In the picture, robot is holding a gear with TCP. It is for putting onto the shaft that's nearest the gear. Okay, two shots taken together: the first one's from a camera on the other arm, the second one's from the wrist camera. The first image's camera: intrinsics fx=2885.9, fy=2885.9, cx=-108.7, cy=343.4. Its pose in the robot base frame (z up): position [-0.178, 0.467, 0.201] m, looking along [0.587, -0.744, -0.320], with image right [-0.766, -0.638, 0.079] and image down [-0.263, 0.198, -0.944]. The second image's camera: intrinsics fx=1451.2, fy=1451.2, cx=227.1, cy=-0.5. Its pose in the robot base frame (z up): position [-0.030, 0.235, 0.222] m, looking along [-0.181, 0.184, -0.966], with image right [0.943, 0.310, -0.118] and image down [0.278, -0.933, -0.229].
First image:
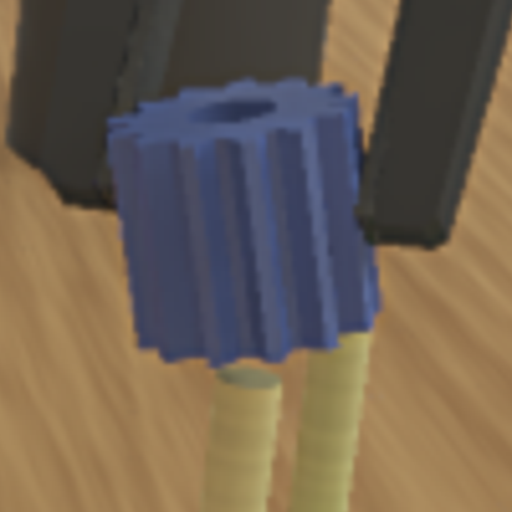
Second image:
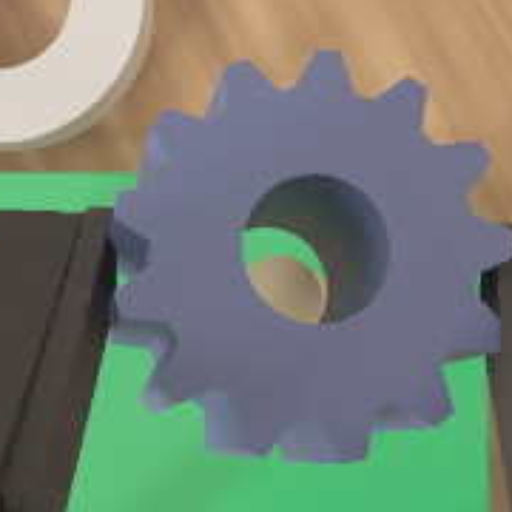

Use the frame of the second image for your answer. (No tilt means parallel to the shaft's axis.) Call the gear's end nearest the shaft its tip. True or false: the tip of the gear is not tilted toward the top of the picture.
True
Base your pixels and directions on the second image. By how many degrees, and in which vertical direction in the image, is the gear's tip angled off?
4° down
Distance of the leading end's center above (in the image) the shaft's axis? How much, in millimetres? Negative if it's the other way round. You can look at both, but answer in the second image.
+1
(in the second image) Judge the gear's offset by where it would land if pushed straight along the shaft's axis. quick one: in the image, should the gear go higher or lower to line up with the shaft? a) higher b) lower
b
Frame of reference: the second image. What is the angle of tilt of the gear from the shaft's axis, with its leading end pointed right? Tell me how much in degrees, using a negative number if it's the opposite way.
-13
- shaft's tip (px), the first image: (248, 377)
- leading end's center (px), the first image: (257, 325)
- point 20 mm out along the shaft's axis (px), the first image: (273, 181)
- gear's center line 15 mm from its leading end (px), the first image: (239, 177)
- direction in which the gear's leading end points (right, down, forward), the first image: [0.16, 0.94, 0.30]
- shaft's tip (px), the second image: (279, 299)
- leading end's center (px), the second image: (267, 288)
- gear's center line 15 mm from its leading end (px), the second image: (299, 262)
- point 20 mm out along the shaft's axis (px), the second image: (252, 289)
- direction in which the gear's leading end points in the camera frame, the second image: [-0.11, 0.30, 0.95]
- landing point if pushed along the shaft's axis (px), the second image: (274, 290)
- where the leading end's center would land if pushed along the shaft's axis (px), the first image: (250, 380)
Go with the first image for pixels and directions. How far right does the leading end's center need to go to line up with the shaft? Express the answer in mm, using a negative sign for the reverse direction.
0
